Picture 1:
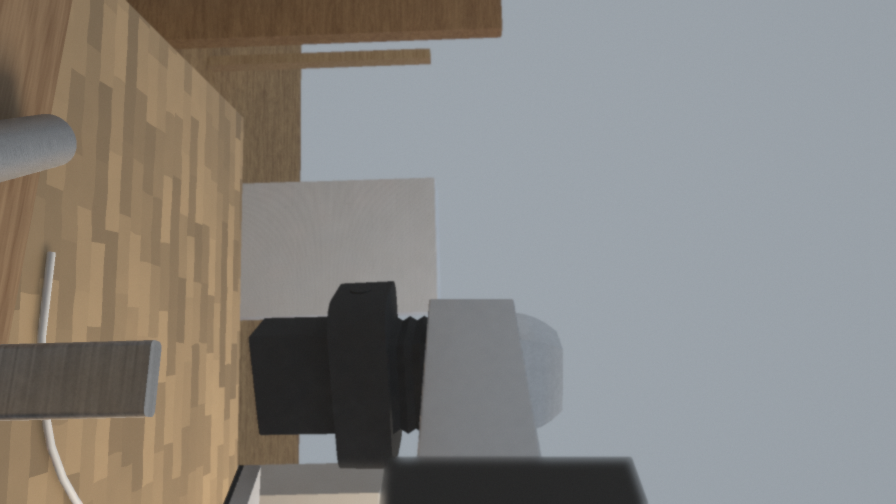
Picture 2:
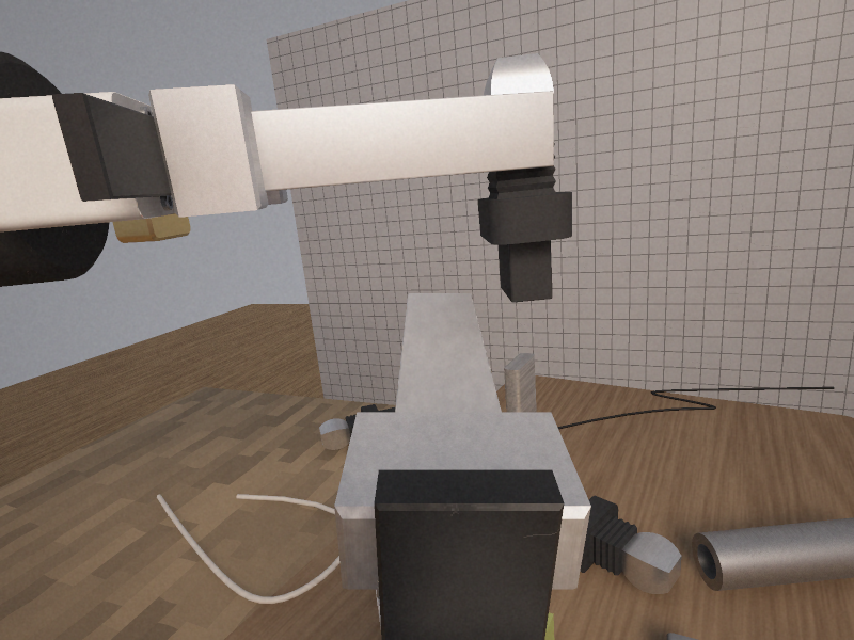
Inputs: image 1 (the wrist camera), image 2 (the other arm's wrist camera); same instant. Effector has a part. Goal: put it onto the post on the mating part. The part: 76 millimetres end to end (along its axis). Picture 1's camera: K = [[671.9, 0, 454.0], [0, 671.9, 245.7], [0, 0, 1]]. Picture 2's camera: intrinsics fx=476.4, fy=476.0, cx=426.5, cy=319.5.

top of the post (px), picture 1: (153, 378)
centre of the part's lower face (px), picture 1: (261, 375)
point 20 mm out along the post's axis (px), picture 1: (231, 376)
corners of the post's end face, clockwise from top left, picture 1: (151, 338), (162, 342), (154, 417), (143, 416)
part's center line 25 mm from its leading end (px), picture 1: (359, 373)
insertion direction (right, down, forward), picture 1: [-1.00, 0.03, 0.02]
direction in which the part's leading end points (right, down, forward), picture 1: [-1.00, 0.02, 0.03]
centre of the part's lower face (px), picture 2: (524, 292)
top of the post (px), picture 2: (519, 361)
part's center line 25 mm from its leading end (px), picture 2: (521, 222)
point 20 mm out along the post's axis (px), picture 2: (517, 310)
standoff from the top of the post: 26.6 mm
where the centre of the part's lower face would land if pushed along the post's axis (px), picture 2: (527, 361)
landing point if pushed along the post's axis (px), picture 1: (158, 378)
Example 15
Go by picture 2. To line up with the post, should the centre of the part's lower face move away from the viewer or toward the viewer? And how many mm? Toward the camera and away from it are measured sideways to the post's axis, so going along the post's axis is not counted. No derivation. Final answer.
0.9 mm away
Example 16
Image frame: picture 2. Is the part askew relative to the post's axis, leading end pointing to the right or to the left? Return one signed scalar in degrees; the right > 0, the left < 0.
0
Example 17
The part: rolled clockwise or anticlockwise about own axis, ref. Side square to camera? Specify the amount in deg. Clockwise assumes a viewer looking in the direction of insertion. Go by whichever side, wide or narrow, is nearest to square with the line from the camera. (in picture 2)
10° anticlockwise
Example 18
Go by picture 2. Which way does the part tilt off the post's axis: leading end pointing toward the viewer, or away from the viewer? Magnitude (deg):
0°
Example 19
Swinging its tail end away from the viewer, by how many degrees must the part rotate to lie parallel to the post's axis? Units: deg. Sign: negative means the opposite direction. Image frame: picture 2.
0
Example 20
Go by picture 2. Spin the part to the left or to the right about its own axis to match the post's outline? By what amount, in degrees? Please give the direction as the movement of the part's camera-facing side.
31° left
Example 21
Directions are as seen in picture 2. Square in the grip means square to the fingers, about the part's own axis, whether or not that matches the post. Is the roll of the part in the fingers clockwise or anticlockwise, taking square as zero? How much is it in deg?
9° clockwise
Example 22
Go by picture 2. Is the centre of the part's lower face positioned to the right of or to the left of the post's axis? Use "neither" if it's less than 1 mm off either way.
right
